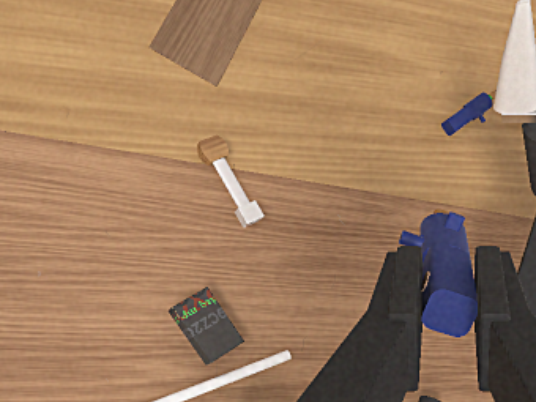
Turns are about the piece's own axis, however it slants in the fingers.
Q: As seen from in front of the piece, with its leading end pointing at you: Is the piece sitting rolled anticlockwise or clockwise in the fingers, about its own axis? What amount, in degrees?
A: 21.9° anticlockwise
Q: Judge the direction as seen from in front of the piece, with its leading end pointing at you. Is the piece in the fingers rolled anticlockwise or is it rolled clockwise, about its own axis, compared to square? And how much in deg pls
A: 21.9° anticlockwise
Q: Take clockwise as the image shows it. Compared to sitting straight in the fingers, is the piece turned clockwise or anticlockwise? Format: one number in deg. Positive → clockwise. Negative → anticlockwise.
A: 21.9
